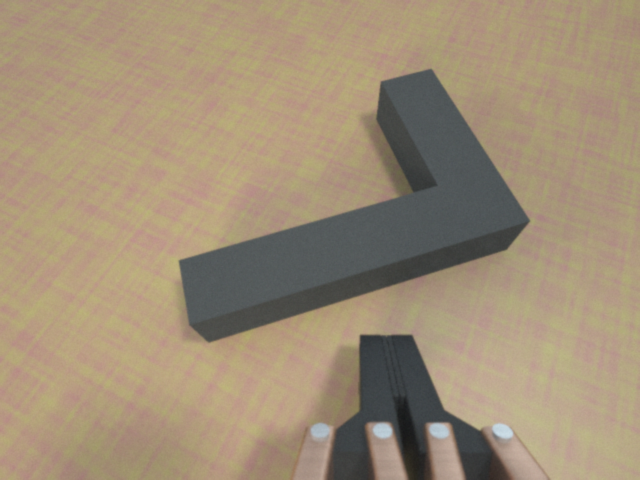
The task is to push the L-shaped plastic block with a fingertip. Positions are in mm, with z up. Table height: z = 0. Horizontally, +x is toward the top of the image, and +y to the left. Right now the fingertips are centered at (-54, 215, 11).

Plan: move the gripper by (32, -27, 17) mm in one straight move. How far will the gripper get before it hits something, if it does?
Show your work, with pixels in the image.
Path of the gripper's tip: (385, 362) to (459, 260)
Height above the table: 11 mm to 28 mm
Nothing is in the way.
Answer: All the way

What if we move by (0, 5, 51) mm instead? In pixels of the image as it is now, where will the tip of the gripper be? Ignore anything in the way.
(384, 320)

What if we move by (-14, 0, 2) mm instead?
(388, 403)
